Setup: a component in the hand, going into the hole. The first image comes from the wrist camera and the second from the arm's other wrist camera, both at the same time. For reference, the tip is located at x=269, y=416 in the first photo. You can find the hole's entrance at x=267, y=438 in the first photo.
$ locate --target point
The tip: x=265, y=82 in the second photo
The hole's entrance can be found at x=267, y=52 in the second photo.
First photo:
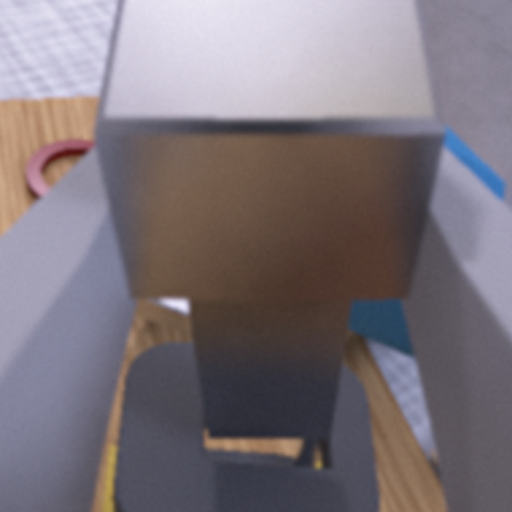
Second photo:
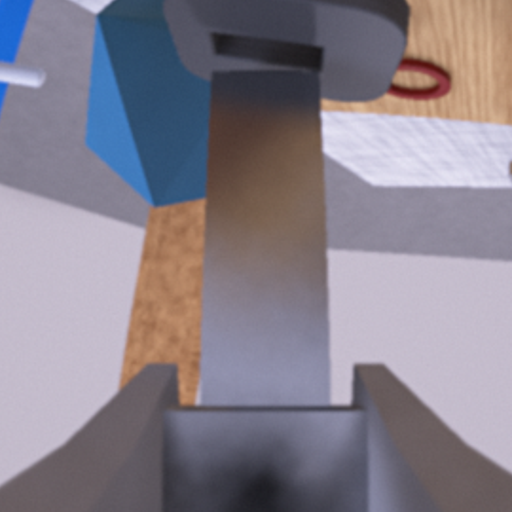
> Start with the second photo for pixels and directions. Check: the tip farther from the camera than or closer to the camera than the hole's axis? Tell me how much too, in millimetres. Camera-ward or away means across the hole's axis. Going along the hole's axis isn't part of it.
0.3 mm farther
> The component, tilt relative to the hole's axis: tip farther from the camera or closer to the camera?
Farther
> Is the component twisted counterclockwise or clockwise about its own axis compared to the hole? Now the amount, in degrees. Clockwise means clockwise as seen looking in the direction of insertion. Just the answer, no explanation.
0°
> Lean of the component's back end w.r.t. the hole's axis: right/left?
Right
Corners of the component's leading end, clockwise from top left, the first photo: x=214, y=395, x=324, y=395, x=325, y=436, x=213, y=436
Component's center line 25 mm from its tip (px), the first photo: x=269, y=353
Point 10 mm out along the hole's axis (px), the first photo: x=276, y=407
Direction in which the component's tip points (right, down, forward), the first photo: [0.00, 0.74, 0.67]
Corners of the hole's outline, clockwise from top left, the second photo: x=210, y=32, x=323, y=48, x=320, y=71, x=215, y=56
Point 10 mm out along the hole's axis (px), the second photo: x=259, y=95
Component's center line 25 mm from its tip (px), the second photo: x=265, y=192
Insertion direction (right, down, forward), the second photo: [0.16, -0.98, 0.08]
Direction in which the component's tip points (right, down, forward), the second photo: [0.00, -0.96, 0.29]
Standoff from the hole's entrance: 6.7 mm
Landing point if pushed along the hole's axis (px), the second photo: x=270, y=53
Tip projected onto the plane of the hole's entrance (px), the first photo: x=263, y=436
